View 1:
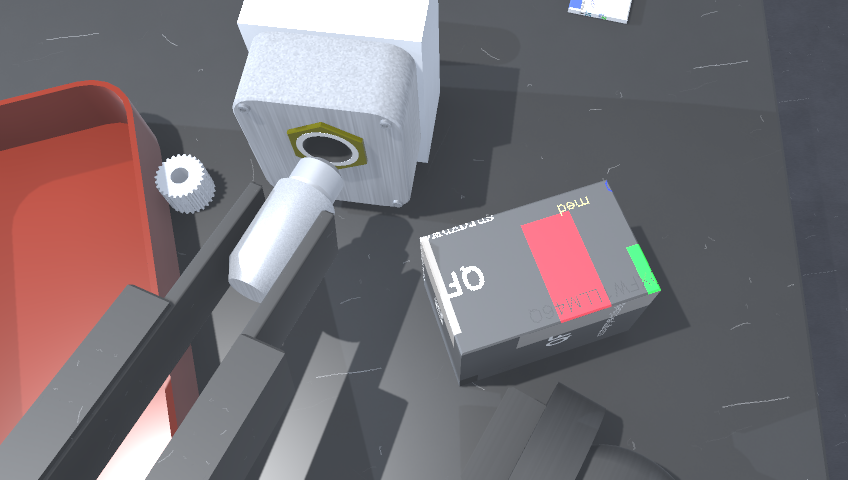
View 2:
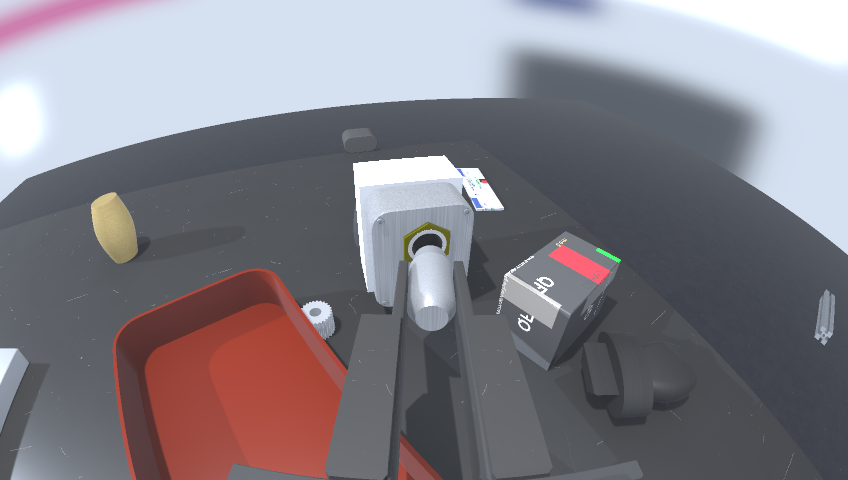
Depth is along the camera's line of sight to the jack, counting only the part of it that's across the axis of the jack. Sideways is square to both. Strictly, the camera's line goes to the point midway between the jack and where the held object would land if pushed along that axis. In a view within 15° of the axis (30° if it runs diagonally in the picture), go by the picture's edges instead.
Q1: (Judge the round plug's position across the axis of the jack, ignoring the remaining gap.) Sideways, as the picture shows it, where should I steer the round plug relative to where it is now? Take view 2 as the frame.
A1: Further right
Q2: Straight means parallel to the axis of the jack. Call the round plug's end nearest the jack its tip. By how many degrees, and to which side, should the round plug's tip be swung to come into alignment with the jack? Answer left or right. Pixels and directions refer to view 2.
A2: 12 degrees, left
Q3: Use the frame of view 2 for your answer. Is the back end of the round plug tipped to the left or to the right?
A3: left
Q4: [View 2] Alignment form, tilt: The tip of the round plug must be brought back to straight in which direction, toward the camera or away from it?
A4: The tip must be brought back 11° toward the camera.
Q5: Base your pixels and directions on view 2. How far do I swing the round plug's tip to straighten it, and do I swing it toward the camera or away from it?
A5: 11°, toward the camera
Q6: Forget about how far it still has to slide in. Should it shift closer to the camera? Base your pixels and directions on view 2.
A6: Yes
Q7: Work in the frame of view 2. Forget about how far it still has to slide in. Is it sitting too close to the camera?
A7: No
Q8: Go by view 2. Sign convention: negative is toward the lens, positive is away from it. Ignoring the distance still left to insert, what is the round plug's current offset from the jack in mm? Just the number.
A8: 2.5
